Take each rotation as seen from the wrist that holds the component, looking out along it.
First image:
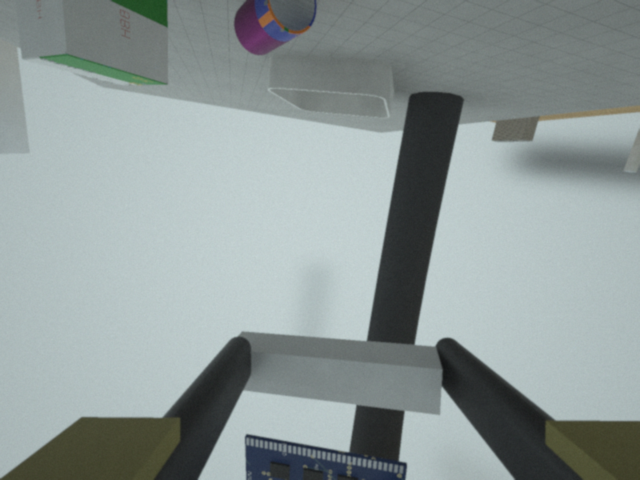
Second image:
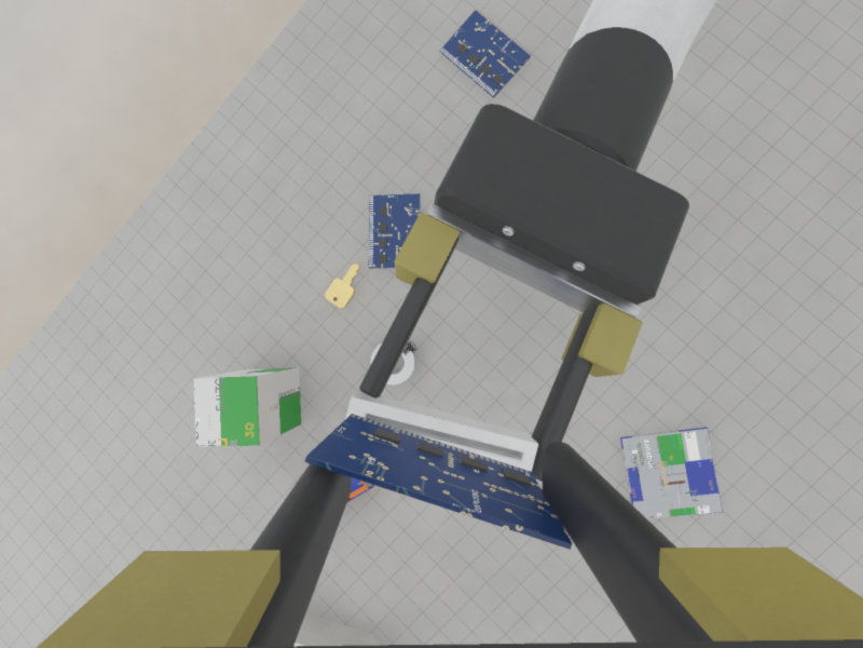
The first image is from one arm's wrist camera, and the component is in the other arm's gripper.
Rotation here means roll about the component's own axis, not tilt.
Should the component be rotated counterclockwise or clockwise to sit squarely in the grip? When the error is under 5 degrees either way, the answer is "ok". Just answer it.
counterclockwise
